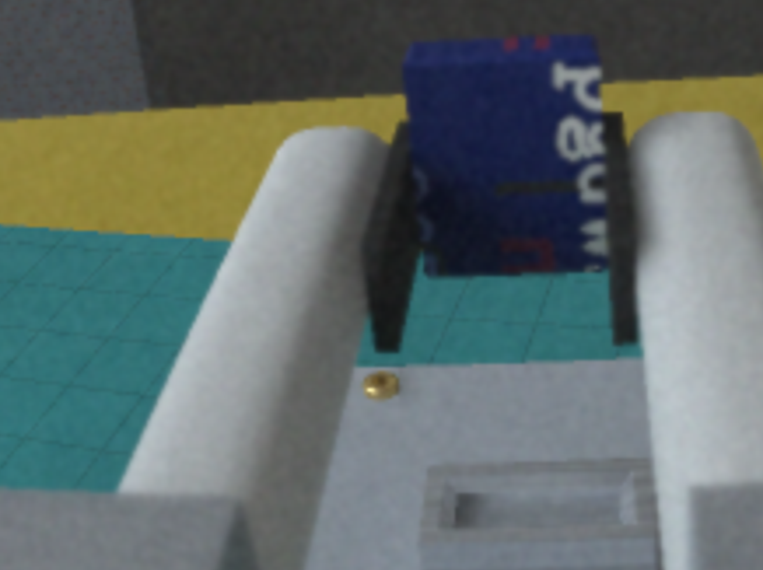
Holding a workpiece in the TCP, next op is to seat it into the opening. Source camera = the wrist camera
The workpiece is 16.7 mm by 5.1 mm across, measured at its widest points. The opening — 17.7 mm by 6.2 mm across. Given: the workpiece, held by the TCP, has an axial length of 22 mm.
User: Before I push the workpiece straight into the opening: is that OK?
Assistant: Yes. It's lined up and straight, so push it straight in.
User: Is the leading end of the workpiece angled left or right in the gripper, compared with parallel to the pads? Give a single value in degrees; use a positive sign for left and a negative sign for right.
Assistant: 0
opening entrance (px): (537, 499)
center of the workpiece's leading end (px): (517, 264)
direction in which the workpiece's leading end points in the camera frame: [0.04, 0.91, 0.42]
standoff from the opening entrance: 29.0 mm
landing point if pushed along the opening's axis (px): (535, 500)
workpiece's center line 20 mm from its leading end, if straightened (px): (502, 63)
